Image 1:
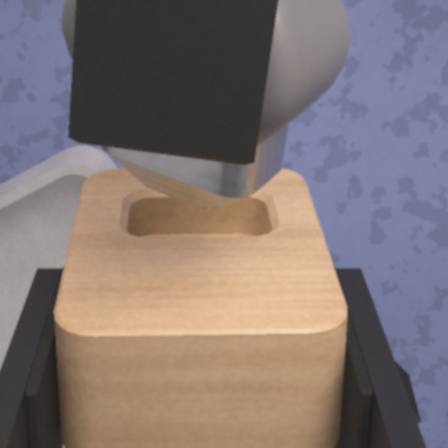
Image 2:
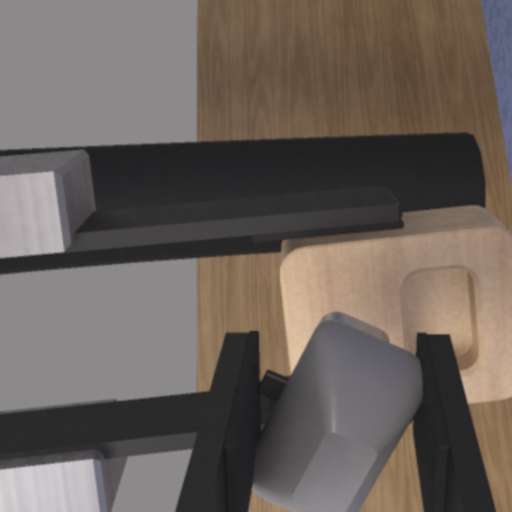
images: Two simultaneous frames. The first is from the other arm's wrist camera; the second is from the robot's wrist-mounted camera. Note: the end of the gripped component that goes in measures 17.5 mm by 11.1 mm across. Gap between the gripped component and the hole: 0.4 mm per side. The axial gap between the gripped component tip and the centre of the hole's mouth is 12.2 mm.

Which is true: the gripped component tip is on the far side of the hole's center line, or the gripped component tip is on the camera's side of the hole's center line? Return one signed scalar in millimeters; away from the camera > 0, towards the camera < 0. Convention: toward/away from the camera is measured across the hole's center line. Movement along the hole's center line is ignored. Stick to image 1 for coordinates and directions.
-18.4
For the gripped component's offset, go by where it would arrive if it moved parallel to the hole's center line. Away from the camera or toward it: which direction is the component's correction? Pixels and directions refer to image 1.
Away from the camera.
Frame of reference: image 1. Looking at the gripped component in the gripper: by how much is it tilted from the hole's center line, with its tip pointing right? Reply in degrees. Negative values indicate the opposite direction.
-6
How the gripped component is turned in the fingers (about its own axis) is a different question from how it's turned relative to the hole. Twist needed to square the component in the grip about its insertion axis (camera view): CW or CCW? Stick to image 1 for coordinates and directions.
CCW
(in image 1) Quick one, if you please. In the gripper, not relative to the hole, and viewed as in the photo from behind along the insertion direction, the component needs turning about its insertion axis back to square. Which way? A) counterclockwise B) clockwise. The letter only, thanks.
A
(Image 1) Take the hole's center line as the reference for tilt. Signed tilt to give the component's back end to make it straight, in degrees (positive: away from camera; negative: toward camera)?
+3°
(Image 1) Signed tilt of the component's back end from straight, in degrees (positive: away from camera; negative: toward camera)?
-3°
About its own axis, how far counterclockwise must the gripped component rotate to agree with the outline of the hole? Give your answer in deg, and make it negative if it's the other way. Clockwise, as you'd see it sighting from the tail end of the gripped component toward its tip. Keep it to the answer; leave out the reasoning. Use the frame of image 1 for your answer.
31
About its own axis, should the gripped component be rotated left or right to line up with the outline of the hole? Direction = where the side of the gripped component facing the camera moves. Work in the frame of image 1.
right
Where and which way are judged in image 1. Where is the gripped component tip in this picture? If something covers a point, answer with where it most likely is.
(187, 187)
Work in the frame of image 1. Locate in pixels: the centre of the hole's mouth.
(198, 211)
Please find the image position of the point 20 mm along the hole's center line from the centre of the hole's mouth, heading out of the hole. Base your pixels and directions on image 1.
(199, 63)
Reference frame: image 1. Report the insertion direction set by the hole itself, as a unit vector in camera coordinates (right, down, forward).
[0.00, 0.95, 0.32]
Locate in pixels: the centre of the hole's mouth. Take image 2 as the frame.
(442, 323)
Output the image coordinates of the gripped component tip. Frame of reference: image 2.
(336, 356)
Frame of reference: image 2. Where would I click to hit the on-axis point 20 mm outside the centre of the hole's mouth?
(466, 374)
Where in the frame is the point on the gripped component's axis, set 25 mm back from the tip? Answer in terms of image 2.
(334, 459)
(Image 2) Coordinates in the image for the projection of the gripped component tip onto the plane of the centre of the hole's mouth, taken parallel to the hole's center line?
(332, 326)
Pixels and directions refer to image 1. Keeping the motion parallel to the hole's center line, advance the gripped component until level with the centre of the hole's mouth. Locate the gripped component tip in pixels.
(187, 289)
